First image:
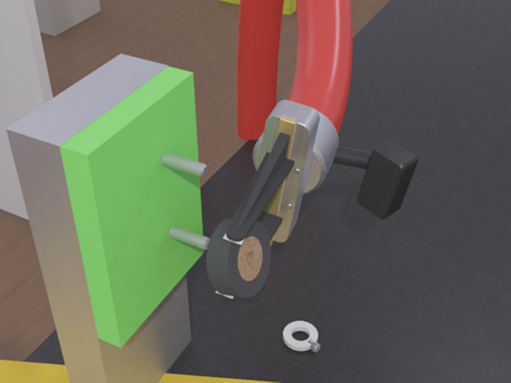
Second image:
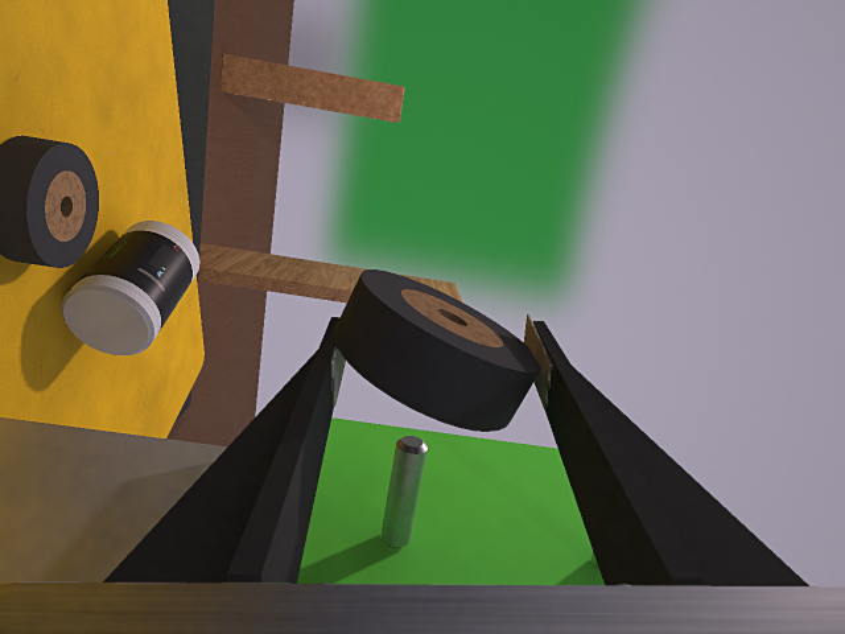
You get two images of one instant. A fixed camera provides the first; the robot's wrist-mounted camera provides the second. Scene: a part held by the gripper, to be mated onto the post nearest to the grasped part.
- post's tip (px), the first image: (209, 244)
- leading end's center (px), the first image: (228, 256)
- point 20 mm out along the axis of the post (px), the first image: (235, 253)
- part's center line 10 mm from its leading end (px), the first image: (241, 257)
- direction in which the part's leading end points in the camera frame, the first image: [-0.84, -0.04, 0.54]
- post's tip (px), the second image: (412, 441)
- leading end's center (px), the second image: (422, 373)
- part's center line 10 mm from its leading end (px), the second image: (439, 340)
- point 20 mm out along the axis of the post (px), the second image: (425, 370)
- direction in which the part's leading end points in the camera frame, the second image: [-0.45, 0.86, 0.23]
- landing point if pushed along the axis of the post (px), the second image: (411, 433)
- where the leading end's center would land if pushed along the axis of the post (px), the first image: (206, 248)
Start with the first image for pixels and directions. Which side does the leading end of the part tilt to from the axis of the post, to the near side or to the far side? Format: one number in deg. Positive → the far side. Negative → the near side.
+13
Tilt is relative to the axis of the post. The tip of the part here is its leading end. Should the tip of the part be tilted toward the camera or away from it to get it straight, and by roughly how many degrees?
Toward the camera, 13°
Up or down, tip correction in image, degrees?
Up 11°
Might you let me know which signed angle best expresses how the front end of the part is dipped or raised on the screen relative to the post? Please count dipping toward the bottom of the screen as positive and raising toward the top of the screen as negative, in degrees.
+11°
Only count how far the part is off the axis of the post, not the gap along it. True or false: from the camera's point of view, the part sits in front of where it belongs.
True
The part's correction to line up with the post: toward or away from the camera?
Away
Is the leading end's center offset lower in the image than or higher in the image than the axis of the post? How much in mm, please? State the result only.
3 mm lower
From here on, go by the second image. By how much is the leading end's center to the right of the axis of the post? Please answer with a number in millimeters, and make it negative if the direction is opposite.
-1
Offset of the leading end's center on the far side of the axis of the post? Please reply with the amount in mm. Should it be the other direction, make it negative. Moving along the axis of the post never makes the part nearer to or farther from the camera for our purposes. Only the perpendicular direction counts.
+4
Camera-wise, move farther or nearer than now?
Nearer
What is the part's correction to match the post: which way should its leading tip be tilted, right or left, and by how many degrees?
Right, 17 degrees
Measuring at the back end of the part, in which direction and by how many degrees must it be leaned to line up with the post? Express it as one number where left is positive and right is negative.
+17°
